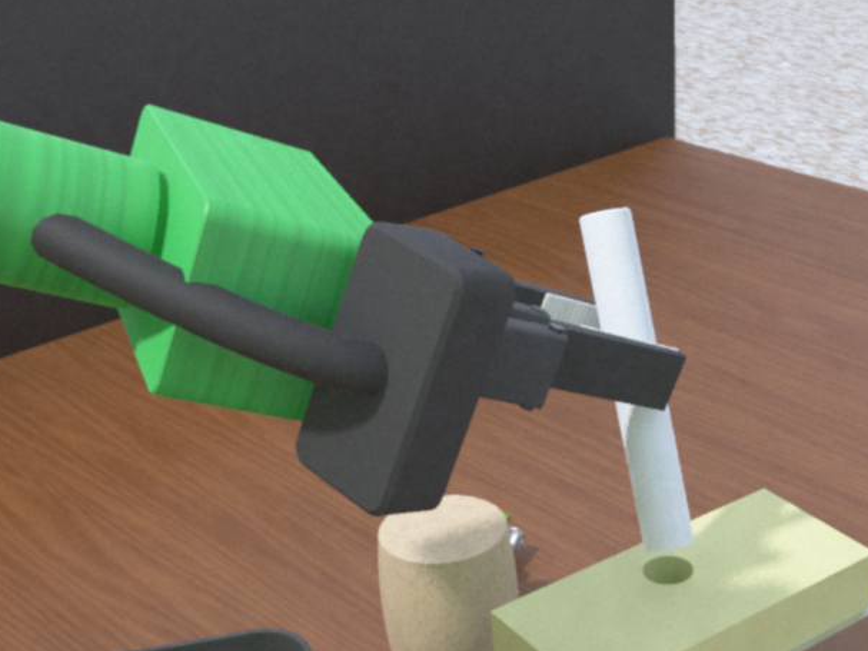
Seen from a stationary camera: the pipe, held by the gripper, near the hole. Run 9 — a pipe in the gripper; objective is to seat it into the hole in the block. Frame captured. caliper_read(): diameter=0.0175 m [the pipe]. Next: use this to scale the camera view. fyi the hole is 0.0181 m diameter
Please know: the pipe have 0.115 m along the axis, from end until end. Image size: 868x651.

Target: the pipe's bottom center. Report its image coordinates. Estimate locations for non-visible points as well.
(669, 545)
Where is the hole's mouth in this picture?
(668, 570)
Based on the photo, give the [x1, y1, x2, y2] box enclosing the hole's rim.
[642, 555, 693, 584]
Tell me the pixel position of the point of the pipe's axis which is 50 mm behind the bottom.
(641, 403)
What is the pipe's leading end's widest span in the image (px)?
50 px
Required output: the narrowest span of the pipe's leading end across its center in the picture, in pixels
7 px
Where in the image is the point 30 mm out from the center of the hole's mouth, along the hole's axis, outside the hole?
(667, 497)
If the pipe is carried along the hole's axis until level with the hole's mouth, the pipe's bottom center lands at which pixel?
(669, 576)
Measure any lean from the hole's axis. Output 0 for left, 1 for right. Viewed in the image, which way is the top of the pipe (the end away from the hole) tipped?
0
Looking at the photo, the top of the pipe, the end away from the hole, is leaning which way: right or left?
left
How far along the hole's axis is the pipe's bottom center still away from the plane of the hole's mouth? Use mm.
12.7 mm
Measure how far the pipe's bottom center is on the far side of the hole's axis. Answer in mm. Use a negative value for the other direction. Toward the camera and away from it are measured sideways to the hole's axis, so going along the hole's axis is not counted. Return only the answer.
-3.9
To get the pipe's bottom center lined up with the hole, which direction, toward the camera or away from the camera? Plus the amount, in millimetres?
away, 3.9 mm
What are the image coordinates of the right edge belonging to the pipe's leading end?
(694, 541)
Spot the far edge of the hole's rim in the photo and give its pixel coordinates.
(667, 555)
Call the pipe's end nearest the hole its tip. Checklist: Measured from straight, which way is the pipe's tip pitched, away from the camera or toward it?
The tip is pitched 25° toward the camera.
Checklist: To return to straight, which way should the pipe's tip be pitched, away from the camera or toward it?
The tip should be pitched 25° away from the camera.
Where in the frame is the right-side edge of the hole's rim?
(693, 569)
